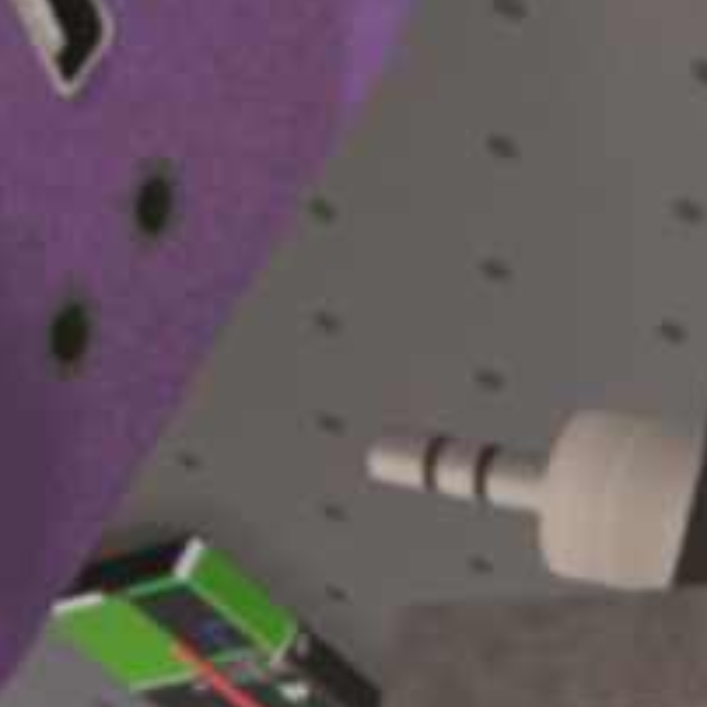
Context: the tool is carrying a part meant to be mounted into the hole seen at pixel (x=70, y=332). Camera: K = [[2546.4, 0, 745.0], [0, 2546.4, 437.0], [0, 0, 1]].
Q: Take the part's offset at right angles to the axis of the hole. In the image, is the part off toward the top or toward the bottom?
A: Bottom

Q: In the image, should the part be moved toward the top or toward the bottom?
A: Top

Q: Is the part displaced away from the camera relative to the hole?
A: Yes

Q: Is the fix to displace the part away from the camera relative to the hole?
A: No
